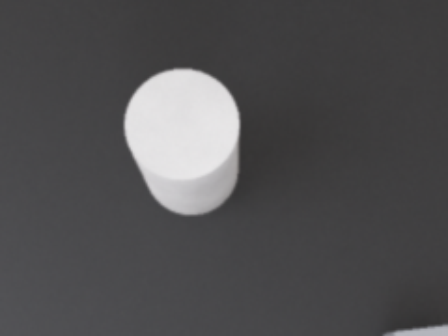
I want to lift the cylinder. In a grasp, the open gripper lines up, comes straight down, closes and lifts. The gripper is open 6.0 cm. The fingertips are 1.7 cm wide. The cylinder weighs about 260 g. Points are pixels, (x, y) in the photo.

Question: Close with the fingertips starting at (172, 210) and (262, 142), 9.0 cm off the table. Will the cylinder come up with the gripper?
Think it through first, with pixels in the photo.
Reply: Way in: clear.
The fingers overlap it by 1.9 cm from their tips.
They meet a corner or a slope.
That's too steep for friction to hold.
Answer: No.
